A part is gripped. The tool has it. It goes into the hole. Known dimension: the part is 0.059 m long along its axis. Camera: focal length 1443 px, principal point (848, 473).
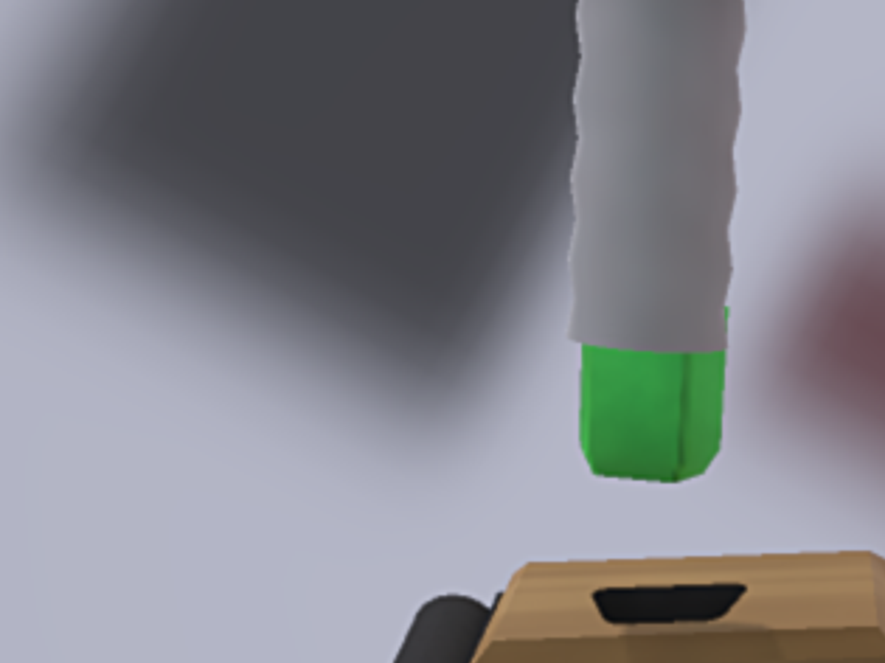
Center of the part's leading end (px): (641, 473)
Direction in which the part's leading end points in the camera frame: [-0.08, 0.97, 0.22]
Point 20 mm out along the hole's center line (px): (649, 373)
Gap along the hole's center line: 11 mm
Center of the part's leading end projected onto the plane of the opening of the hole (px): (651, 598)
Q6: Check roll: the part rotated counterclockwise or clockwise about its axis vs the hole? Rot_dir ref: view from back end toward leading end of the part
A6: Clockwise
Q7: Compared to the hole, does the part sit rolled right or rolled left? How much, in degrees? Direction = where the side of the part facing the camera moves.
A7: 8 degrees left
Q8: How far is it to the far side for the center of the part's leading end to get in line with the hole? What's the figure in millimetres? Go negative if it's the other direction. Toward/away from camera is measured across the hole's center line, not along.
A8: -1
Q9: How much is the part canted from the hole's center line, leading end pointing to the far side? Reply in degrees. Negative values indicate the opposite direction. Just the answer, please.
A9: -6
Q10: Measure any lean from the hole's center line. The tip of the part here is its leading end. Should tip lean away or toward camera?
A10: away
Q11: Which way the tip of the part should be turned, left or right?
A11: It should be turned to the right.
